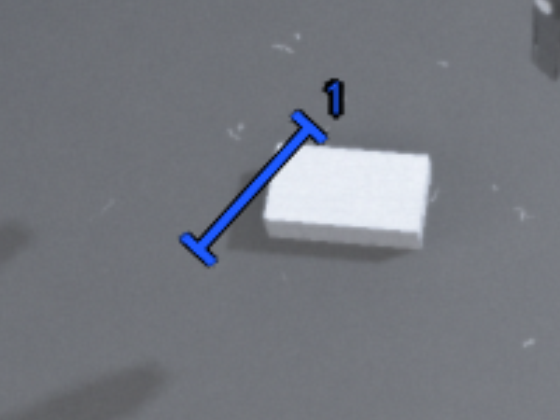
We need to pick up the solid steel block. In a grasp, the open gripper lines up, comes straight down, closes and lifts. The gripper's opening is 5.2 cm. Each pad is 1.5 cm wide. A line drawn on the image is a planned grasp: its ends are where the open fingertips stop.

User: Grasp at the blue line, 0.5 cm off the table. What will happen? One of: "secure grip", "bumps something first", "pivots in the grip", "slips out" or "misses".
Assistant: slips out
